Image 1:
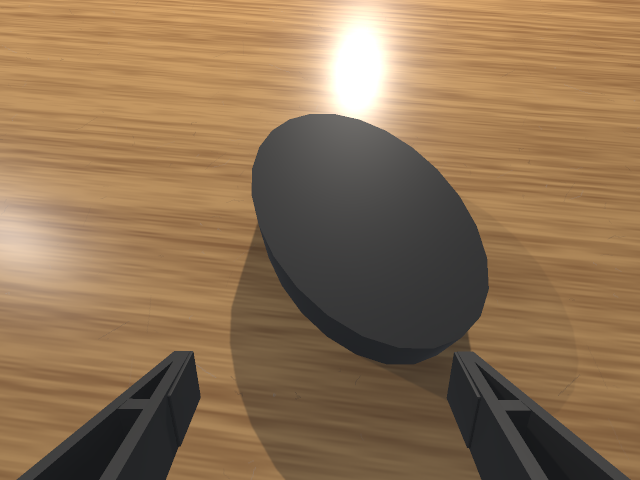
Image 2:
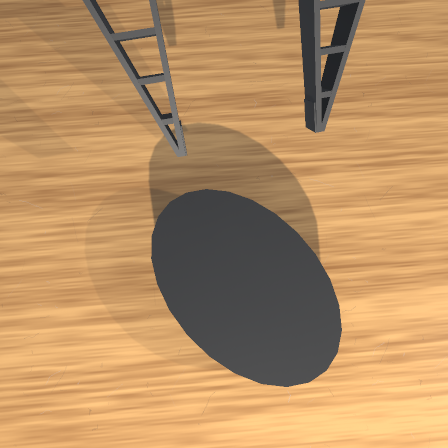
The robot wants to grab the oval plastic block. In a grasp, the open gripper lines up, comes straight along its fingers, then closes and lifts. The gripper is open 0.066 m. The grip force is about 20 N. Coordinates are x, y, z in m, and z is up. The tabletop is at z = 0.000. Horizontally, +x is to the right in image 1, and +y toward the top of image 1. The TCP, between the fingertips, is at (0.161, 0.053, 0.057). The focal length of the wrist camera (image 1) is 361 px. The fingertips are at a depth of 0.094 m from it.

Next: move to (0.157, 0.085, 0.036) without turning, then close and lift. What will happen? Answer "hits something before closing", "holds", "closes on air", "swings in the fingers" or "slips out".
hits something before closing

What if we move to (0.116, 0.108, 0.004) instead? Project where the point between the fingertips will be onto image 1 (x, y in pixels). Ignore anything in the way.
(226, 266)

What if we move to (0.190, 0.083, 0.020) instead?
(397, 306)

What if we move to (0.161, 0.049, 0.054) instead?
(323, 390)

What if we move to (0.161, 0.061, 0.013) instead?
(323, 368)
